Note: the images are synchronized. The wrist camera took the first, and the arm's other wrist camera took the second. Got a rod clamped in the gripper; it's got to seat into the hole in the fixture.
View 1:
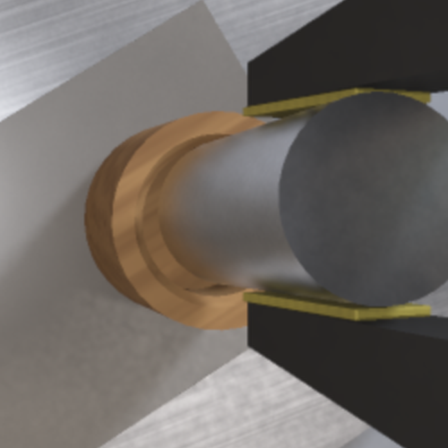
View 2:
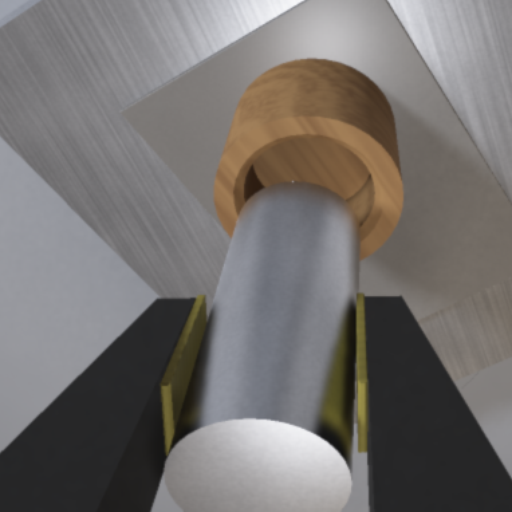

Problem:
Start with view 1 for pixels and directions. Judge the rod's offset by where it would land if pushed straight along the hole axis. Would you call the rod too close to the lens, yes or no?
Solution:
Yes

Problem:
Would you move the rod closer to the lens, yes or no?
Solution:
No

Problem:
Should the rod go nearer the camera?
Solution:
No

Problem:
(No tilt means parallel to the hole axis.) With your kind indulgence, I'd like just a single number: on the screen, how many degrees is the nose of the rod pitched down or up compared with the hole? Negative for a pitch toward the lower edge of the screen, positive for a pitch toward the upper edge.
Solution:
-2°

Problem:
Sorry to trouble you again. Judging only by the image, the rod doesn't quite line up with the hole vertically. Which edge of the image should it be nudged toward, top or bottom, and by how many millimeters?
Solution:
Bottom, 1.7 mm
